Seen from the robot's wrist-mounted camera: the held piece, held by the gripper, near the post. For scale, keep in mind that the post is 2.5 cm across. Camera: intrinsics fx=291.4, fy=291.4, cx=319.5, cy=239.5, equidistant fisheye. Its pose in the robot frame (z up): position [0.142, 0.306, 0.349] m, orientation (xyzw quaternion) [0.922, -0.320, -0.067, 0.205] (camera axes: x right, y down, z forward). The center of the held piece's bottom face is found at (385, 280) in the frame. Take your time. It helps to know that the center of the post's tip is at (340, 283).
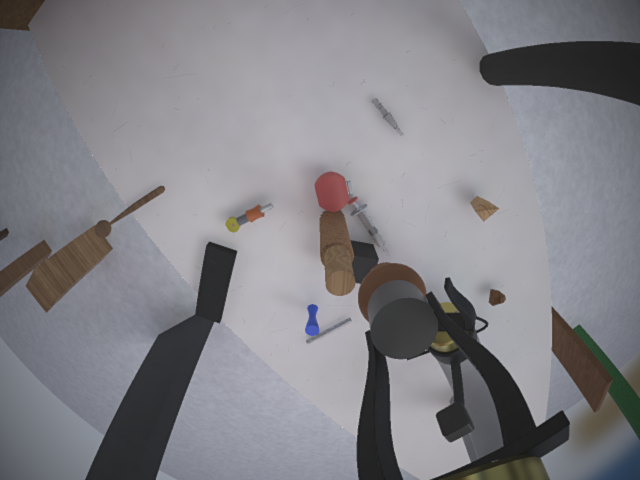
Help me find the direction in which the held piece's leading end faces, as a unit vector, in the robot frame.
[-0.08, -0.29, -0.95]

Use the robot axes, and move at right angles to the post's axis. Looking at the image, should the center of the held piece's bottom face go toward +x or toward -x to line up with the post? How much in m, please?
0.0327 m -x

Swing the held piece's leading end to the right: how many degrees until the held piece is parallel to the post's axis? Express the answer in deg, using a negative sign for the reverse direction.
-2

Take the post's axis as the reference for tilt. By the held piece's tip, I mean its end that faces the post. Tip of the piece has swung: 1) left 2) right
2

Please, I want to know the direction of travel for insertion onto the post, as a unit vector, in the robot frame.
[0.00, 0.00, -1.00]

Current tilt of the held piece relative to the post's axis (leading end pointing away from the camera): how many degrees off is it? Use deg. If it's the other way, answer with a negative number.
17

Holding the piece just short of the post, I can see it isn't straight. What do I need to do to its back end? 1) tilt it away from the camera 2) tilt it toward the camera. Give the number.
1
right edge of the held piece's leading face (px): (403, 275)
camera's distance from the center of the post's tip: 24.2 cm
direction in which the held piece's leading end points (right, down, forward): [0.10, -0.15, 0.98]
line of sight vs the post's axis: 34°
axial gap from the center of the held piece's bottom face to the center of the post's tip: 0.0066 m
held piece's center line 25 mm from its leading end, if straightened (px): (392, 298)
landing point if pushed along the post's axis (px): (383, 275)
